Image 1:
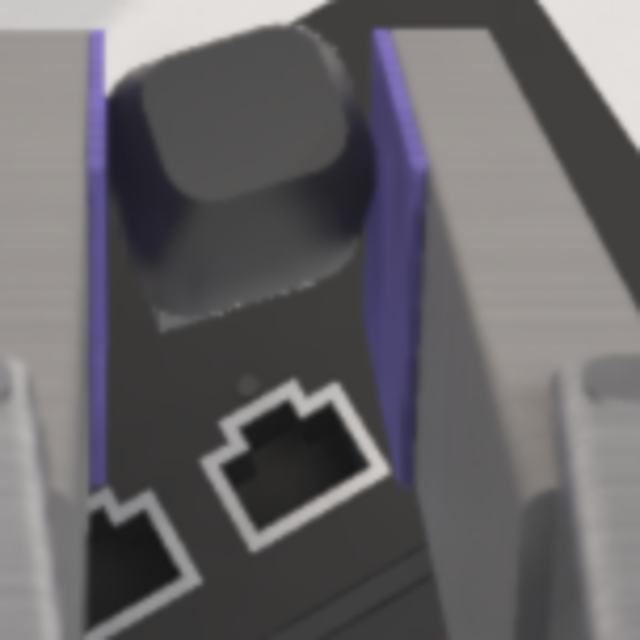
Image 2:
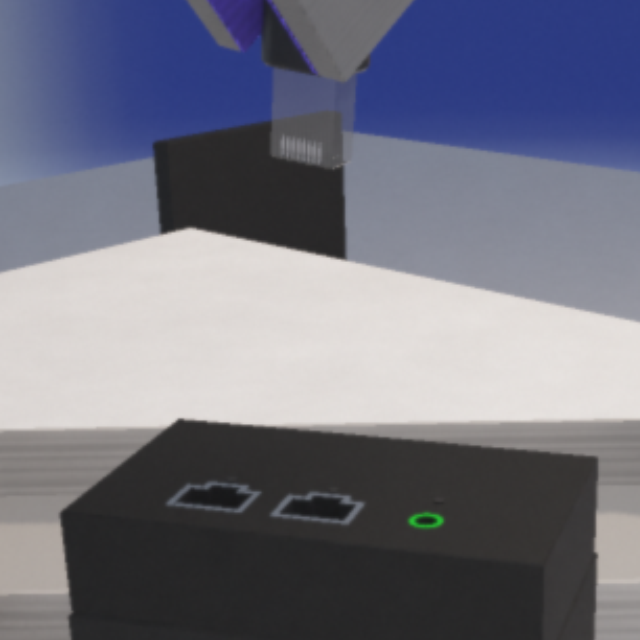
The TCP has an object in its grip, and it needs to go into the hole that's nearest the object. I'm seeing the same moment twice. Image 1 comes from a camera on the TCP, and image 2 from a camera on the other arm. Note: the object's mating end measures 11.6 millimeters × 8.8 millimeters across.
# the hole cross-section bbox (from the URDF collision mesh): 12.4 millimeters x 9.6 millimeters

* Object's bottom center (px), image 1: [222, 265]
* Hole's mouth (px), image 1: [294, 466]
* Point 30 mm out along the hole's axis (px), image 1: [278, 403]
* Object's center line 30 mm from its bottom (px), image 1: [241, 133]
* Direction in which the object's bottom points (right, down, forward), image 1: [0.00, 0.36, 0.93]
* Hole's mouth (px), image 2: [317, 509]
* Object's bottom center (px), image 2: [311, 159]
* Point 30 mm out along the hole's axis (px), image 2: [310, 348]
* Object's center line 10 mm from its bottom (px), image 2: [313, 97]
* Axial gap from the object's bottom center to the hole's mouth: 61 mm
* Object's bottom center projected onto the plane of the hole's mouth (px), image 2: [325, 499]
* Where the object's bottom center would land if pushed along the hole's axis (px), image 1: [268, 425]

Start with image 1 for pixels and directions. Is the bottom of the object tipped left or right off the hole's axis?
Left

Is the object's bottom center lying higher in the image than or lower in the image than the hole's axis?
Higher

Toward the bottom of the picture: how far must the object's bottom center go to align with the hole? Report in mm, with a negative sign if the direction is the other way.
4

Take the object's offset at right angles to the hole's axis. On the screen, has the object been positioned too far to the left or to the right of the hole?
It has been positioned too far to the left.

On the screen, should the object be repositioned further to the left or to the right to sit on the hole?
It should be repositioned further to the right.

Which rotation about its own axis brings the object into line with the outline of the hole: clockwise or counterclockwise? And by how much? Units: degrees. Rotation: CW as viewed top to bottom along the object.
Counterclockwise, 11°

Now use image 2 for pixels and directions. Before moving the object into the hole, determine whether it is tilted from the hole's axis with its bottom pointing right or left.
Left
